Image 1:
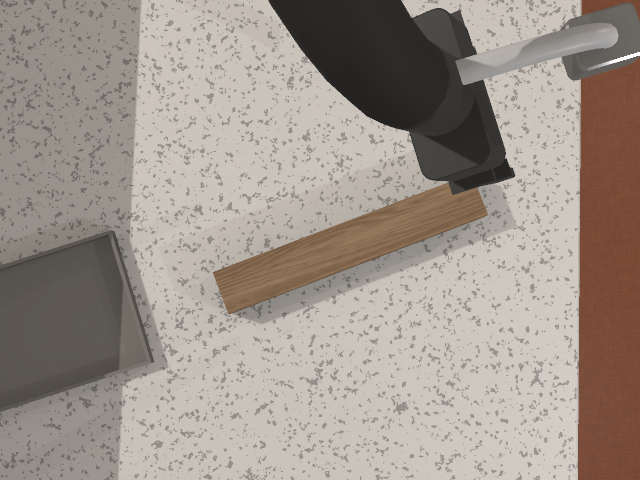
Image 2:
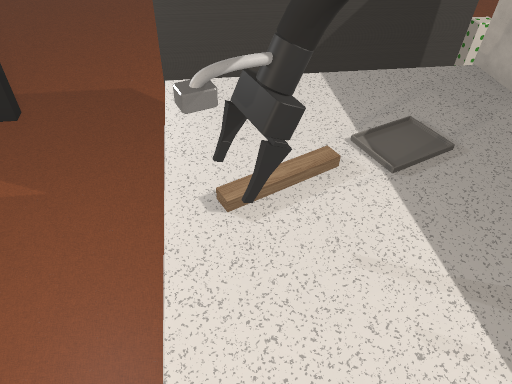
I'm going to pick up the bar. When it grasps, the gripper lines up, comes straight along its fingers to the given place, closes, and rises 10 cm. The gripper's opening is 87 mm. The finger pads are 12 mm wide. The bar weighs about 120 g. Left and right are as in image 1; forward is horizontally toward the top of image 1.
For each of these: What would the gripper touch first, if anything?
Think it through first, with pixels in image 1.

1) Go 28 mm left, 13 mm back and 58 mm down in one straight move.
Path of the gripper's tip: [485, 115] to [436, 147]
Height above the table: 95 mm to 37 mm
Nothing is in the way.
Answer: Nothing
